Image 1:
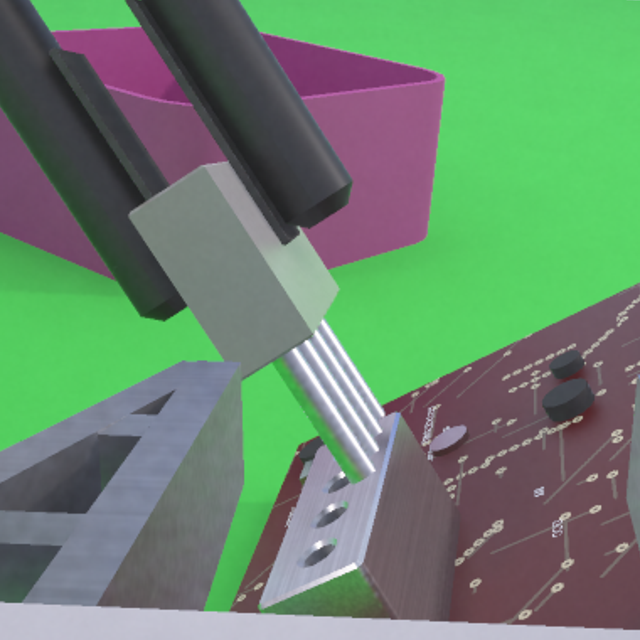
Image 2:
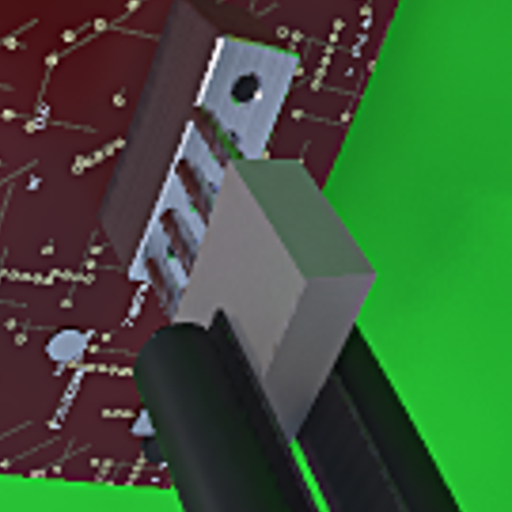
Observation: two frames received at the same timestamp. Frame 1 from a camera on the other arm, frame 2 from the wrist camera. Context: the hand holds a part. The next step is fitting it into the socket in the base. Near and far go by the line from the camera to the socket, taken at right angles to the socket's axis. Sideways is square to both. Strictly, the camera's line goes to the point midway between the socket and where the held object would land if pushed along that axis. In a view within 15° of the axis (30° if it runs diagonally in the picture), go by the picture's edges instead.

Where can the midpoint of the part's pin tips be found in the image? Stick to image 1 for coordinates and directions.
[369, 445]
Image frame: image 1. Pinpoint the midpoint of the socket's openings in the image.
[335, 497]
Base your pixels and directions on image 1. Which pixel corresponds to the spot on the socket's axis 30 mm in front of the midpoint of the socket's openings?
[194, 276]
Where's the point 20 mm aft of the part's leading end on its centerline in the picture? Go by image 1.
[274, 298]
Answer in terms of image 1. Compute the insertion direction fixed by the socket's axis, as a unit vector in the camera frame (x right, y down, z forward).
[0.49, 0.83, 0.26]
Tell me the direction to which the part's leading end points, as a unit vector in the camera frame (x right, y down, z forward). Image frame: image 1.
[0.54, 0.84, 0.12]
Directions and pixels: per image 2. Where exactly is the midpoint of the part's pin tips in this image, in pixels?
[177, 192]
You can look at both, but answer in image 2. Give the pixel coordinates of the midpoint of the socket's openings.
[214, 172]
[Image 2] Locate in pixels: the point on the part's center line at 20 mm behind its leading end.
[235, 298]
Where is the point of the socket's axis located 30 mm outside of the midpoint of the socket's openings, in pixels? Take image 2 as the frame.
[309, 304]
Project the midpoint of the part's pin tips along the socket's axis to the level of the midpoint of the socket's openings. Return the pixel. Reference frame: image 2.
[169, 180]
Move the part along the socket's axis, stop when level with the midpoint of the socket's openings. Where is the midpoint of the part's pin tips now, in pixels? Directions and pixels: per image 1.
[383, 466]
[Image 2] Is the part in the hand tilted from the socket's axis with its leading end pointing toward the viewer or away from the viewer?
toward
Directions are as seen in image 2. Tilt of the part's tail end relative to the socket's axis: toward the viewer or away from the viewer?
away
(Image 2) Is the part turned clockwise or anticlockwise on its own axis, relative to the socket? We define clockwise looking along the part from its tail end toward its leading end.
anticlockwise
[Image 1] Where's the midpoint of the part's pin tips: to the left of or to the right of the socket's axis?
right
